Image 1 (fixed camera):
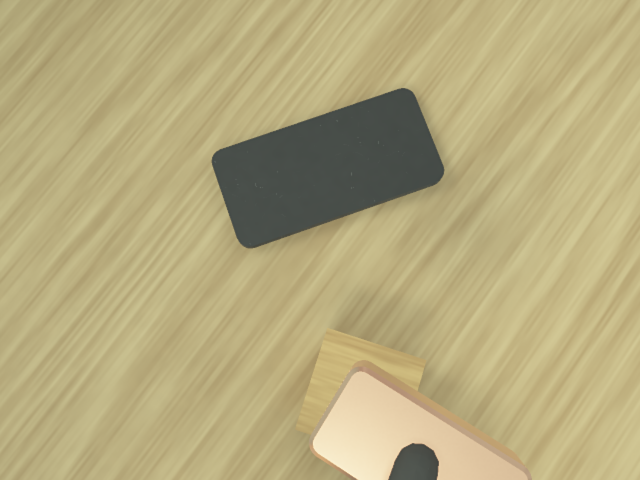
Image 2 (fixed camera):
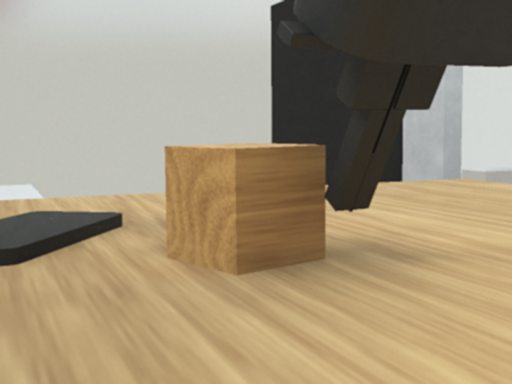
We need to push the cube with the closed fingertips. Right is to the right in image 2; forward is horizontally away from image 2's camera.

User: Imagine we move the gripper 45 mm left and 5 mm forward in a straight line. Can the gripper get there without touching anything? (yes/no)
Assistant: no
